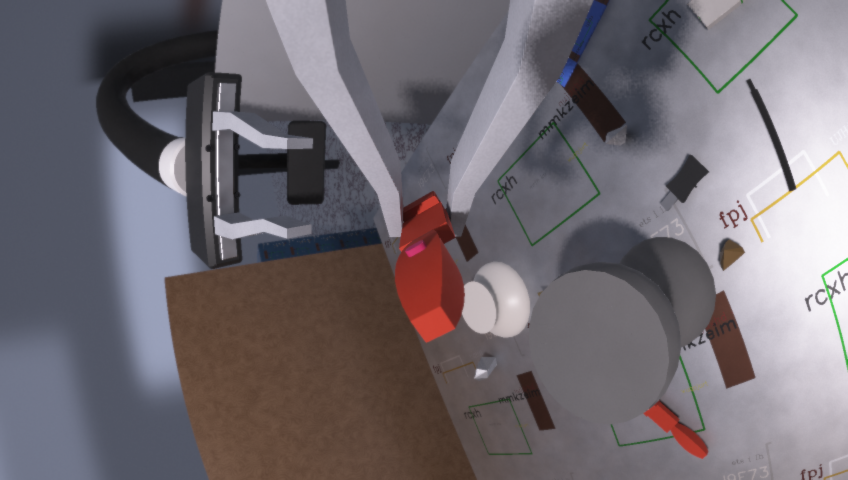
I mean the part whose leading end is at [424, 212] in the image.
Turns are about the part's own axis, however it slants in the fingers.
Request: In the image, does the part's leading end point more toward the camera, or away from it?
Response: away
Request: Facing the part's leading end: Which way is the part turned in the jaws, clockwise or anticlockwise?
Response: clockwise
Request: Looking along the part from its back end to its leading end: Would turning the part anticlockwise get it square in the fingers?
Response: no
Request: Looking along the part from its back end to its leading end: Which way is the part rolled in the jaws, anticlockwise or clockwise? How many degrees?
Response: anticlockwise, 30°
